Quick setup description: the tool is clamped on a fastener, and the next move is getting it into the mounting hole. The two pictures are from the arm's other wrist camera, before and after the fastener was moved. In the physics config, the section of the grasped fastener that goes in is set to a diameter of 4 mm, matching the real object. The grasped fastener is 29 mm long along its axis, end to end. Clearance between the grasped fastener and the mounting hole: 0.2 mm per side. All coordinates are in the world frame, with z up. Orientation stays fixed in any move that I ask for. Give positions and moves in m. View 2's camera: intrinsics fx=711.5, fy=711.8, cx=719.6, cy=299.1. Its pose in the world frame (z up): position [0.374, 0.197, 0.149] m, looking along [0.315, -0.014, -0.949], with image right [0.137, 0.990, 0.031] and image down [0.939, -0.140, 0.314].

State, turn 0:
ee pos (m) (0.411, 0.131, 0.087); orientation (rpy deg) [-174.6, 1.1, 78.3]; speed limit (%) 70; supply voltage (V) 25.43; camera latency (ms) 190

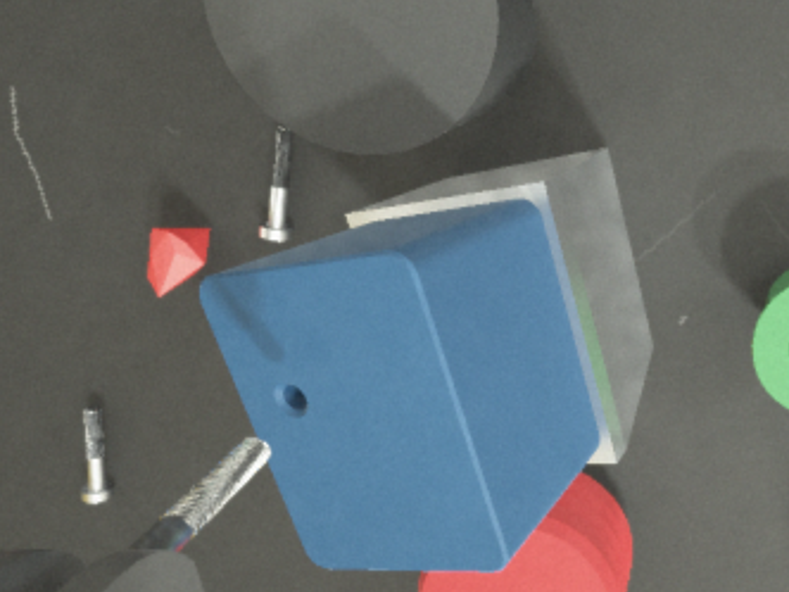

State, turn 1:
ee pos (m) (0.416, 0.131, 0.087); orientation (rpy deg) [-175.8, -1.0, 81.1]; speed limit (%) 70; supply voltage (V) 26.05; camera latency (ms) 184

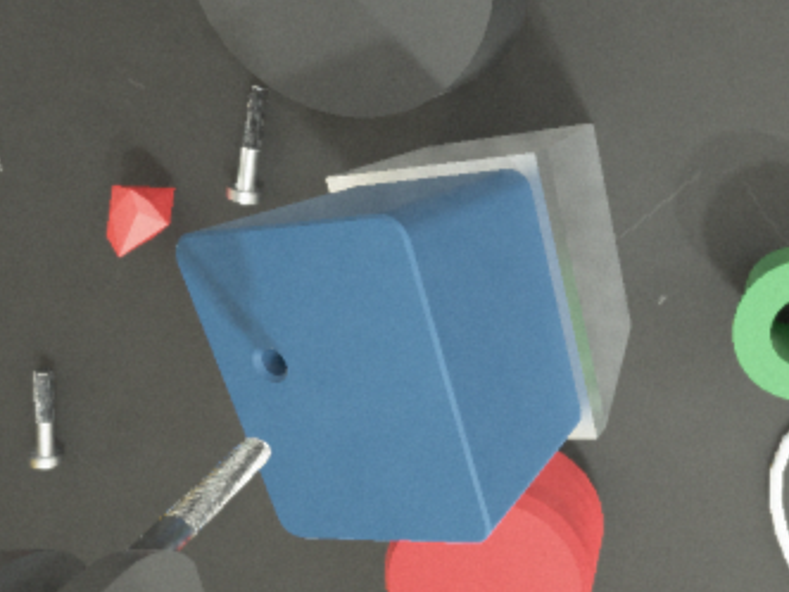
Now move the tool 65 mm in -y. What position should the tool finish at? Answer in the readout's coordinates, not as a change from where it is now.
(0.416, 0.066, 0.087)

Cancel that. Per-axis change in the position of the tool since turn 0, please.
(0.005, 0.000, 0.000)

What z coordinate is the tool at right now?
0.087
